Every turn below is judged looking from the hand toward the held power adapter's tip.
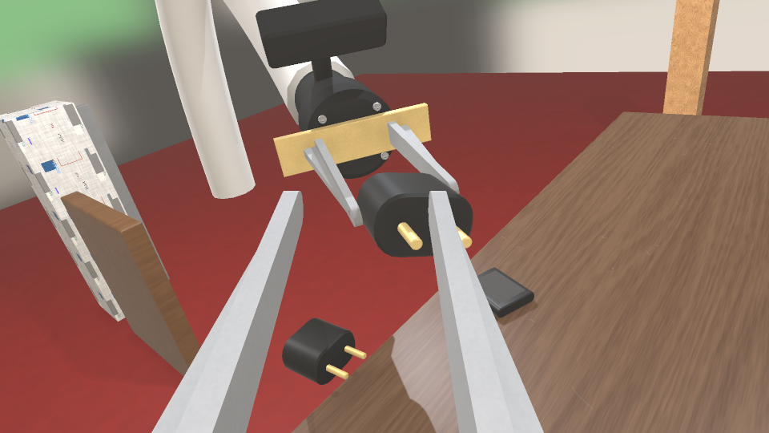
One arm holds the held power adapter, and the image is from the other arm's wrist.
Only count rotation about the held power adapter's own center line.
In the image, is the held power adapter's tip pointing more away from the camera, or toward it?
Toward
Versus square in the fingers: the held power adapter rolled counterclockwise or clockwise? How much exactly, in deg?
Counterclockwise, 15°
